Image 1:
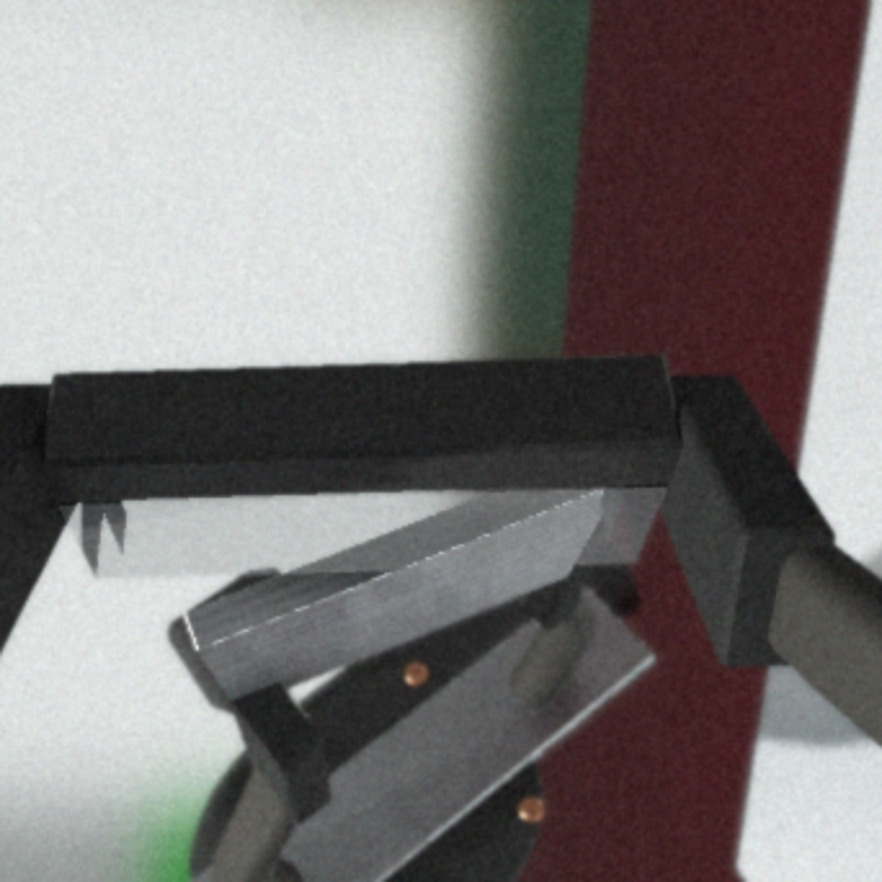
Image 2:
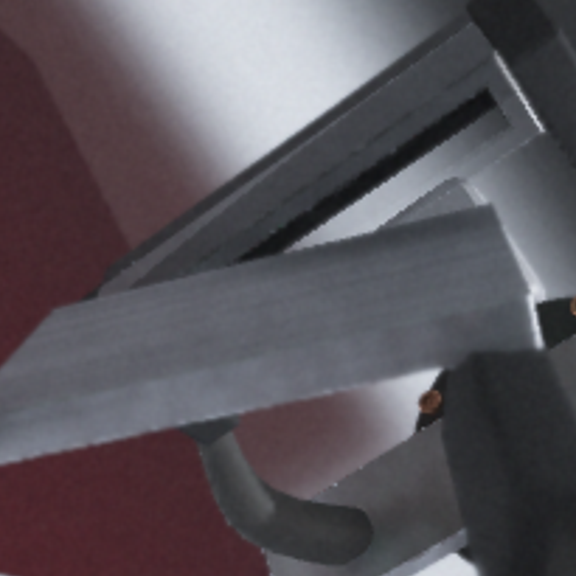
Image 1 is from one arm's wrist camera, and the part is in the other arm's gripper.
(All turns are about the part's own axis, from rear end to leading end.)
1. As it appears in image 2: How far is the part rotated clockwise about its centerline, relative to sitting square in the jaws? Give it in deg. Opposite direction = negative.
-15
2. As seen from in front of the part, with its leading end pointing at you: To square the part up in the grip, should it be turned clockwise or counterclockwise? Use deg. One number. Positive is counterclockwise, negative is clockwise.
15
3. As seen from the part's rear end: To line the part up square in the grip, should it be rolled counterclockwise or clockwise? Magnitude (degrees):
15° clockwise
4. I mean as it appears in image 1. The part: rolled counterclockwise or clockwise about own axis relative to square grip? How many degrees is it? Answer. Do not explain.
15° clockwise
